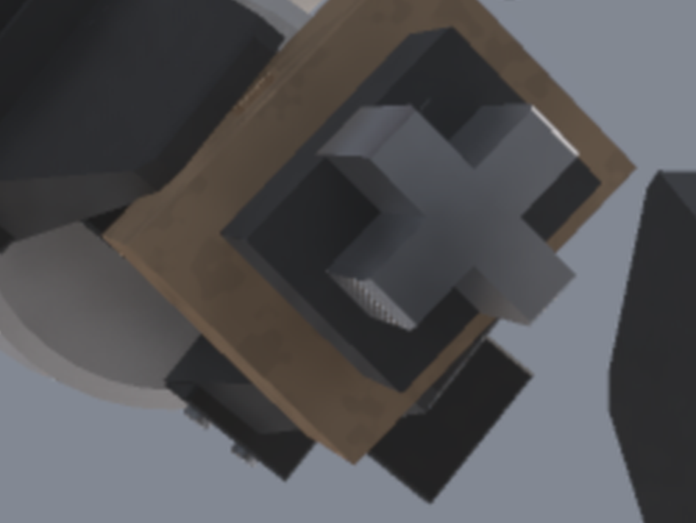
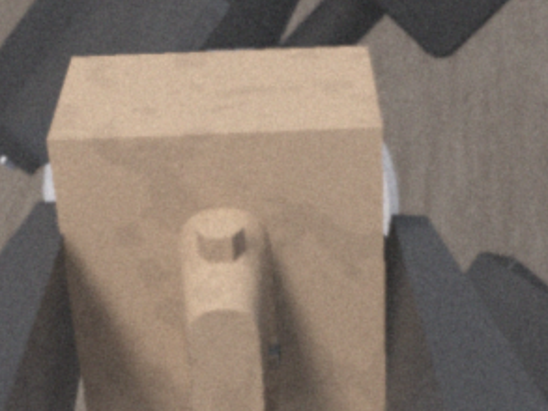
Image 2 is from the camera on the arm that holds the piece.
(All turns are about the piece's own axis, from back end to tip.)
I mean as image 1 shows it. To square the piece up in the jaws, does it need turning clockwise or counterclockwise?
counterclockwise
